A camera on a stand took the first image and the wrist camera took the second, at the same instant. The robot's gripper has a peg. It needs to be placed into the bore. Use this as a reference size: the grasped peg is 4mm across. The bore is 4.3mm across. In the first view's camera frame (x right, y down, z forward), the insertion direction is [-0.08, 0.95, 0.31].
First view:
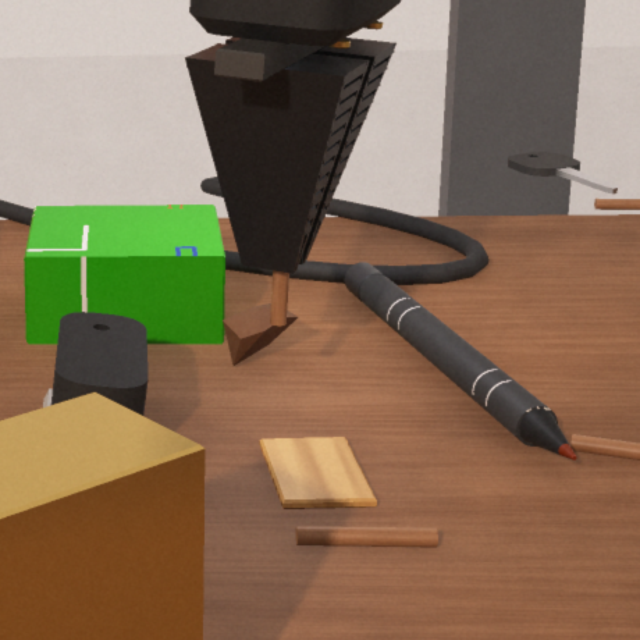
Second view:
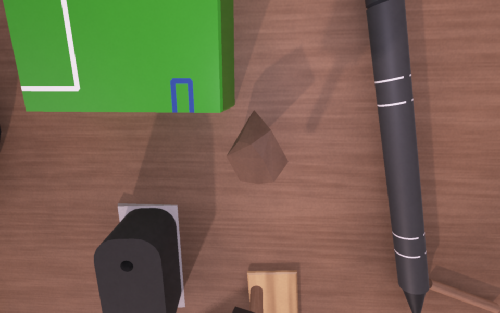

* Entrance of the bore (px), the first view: x=101, y=327
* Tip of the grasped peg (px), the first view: x=278, y=323
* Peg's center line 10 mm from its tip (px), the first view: x=280, y=285
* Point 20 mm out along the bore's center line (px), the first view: x=109, y=253
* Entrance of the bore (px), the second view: x=126, y=266
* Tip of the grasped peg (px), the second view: x=256, y=291
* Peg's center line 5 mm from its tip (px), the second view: x=256, y=303
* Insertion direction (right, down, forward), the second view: [-0.04, -0.25, 0.97]
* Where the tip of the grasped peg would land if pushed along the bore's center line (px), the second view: x=254, y=274
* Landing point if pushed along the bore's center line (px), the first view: x=273, y=352
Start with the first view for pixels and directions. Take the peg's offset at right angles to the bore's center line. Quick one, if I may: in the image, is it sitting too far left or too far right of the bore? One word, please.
right
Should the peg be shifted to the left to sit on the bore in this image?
Yes
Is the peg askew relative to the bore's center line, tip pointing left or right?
Right
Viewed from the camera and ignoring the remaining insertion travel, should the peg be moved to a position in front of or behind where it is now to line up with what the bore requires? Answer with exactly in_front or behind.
behind
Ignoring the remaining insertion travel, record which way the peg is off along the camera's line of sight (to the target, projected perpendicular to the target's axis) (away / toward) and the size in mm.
Toward, 1.1 mm
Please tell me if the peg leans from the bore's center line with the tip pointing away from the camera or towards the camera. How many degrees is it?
0 degrees
